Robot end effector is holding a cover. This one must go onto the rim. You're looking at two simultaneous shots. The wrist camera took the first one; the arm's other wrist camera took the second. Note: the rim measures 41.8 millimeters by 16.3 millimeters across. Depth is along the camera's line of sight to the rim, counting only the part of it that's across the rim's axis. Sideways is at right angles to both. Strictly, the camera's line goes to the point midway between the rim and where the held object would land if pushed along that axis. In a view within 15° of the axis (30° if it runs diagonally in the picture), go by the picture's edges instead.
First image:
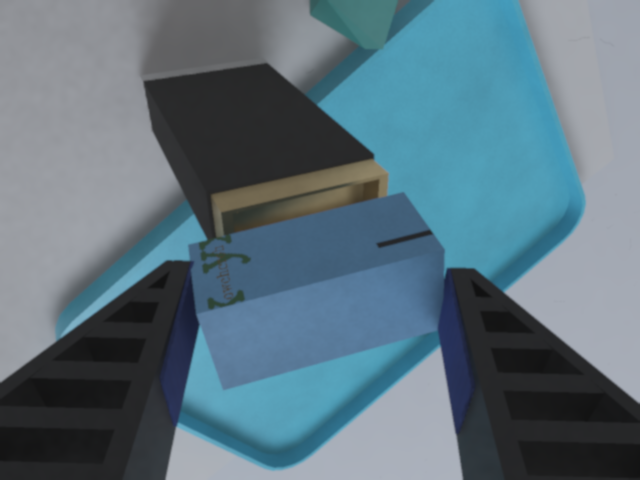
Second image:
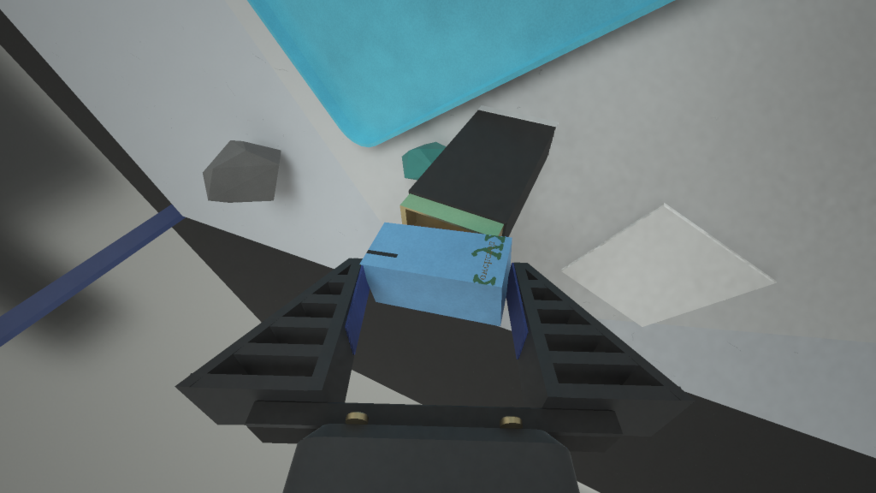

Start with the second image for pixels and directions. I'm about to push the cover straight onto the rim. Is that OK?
No. Tilt the cover's rear end 9° left and 5° away from the camera, pivoting on its leading end. Twist it 7° clockwise, as seen from its rear end. Shift the cover 3.9 mm left and 4.3 mm away from the camera. Then slide it straight on.
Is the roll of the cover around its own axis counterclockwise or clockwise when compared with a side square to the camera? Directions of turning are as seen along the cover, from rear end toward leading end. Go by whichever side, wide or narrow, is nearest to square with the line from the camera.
counterclockwise
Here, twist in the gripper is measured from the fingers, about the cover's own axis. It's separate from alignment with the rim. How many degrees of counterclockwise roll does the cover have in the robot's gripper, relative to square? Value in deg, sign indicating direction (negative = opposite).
8
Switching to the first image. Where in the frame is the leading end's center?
(304, 256)
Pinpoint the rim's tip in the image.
(309, 221)
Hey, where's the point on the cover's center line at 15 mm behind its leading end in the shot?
(321, 300)
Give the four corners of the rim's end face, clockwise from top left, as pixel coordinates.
(220, 212), (388, 173), (384, 229), (228, 271)
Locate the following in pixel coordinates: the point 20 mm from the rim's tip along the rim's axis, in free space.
(347, 268)
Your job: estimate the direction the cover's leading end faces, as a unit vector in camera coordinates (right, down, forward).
[-0.25, -0.58, 0.78]
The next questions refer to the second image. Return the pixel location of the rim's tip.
(445, 235)
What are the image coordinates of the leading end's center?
(447, 250)
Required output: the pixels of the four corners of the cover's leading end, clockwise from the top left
(384, 221), (512, 236), (509, 277), (396, 260)
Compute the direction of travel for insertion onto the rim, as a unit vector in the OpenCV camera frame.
[0.45, -0.68, 0.59]
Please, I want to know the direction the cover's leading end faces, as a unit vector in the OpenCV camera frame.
[0.29, -0.71, 0.65]
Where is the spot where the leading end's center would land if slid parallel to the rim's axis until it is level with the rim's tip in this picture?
(457, 234)
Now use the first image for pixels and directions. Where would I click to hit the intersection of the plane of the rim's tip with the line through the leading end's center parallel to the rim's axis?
(290, 235)
